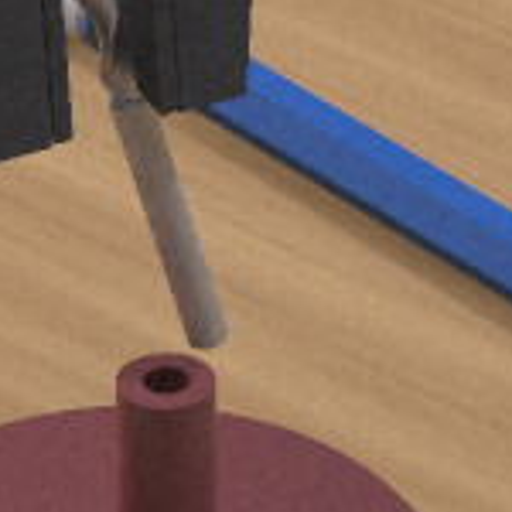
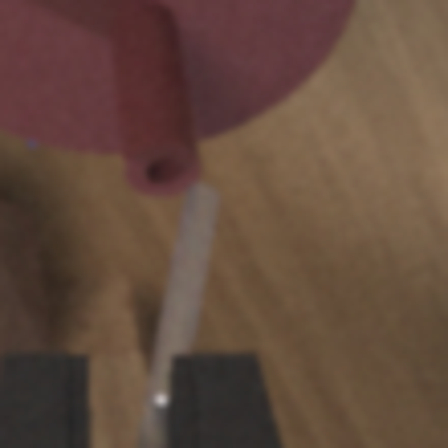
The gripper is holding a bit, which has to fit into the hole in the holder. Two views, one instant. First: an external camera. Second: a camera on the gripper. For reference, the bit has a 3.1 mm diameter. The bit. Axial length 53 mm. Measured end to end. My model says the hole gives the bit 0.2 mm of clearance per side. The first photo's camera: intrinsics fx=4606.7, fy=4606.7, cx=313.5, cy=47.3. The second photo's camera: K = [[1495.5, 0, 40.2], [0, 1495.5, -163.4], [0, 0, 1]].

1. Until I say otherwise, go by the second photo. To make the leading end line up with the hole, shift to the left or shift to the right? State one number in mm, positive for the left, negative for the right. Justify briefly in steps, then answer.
Leading end at (203, 192), hole at (163, 171)
Gap along the axis ≈ 2.8 mm
Pushed straight in, it lands at (199, 170)
Its miss has a component of 35.7 px to the right
Scale that way ≈ 10.47 px/mm
Offset = 35.7 / 10.47 = 3.4 mm
Answer: 3.4
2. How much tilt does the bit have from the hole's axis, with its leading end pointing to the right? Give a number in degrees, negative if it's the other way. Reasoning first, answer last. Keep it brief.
Leading end at (203, 192)
20 mm back along its center line: (169, 373)
If it were straight, that would be at (234, 377)
The difference has a component of 63.5 px to the left
At about 11.99 px/mm, that's 63.5 / 11.99 = 5.3 mm
Its tail end leans asin(5.3 / 20) = 15° that way, so its leading end points to the right
Answer: 15
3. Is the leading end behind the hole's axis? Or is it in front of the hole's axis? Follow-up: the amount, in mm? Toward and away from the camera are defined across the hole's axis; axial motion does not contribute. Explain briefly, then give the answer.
The second photo: leading end at (203, 192), hole at (163, 171)
The first photo: leading end at (208, 338), hole at (166, 380)
Let g be the gap along the axis, d the offset away from the second photo's camera, and s the offset to the right in the second photo
s ≈ 3.4 mm
In the second photo it looks 2.4 mm out along the axis: 0.75 g + 0.67 d - 0.01 s = 2.4
In the first photo it looks 3.0 mm out along the axis: 0.83 g - 0.48 d + 0.3 s = 3.0
Solving: g = 2.7 mm, d = 0.6 mm
Answer: behind, 0.6 mm
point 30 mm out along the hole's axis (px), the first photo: (162, 27)
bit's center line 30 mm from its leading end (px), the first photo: (104, 22)
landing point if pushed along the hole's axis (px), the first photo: (209, 369)
